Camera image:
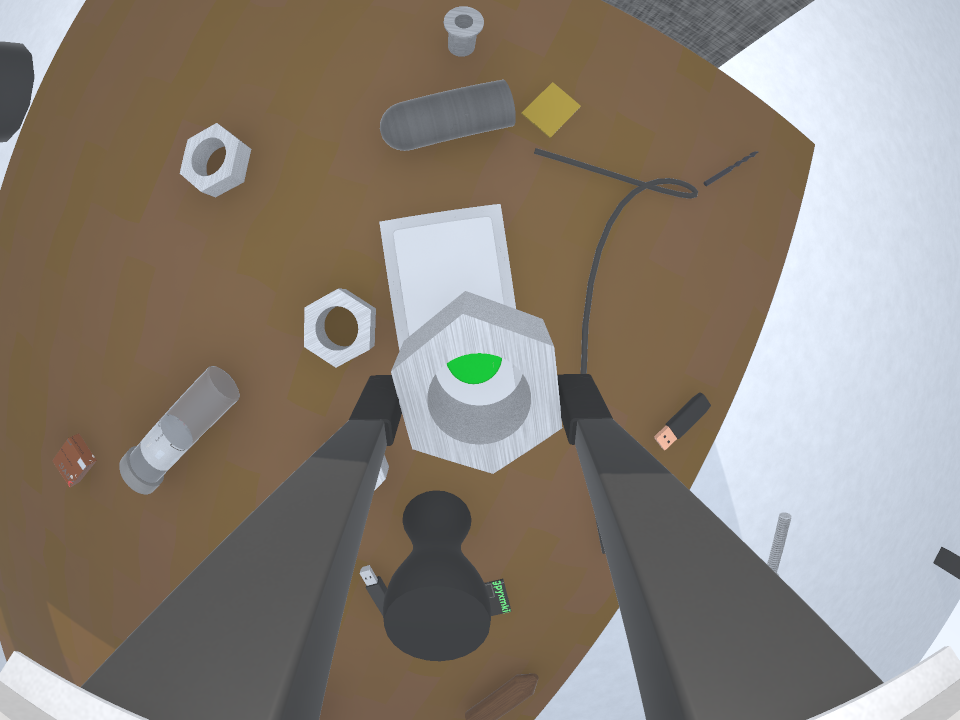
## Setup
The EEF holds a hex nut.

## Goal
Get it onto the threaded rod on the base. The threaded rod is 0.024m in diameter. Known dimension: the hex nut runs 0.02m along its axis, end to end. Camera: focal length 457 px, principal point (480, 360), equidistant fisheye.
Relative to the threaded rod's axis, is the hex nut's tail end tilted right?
No

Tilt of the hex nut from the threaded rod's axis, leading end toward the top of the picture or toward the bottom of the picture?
Up

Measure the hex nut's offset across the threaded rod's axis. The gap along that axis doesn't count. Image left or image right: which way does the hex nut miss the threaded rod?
Image left

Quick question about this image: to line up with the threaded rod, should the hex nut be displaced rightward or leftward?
It should be displaced rightward.

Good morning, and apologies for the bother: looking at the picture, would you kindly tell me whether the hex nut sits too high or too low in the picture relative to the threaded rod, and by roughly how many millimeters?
Too high, by 5.4 mm

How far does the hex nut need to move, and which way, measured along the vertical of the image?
5.4 mm toward the bottom
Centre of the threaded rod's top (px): (474, 356)
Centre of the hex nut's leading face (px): (479, 366)
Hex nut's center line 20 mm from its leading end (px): (479, 400)
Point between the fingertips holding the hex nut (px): (480, 386)
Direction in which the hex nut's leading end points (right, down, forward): [0.00, -0.40, 0.92]
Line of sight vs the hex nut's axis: 24°

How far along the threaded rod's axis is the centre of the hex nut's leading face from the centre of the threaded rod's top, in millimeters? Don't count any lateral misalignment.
Unclear when looking along the axis: about 43 to 62 mm. A look from the side would help.
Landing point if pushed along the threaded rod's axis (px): (467, 343)
